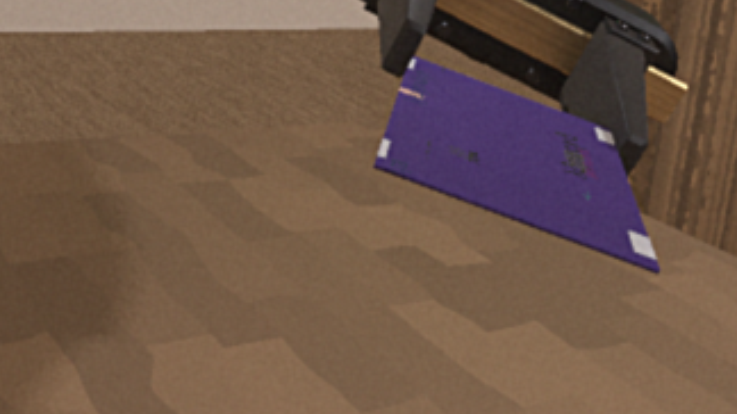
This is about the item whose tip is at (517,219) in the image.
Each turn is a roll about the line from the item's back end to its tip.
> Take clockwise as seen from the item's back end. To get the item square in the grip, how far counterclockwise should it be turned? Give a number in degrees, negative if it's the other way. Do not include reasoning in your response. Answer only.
7

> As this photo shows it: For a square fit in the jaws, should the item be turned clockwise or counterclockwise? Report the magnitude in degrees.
clockwise, 7°

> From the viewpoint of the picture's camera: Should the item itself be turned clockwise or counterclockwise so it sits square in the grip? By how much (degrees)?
clockwise, 7°
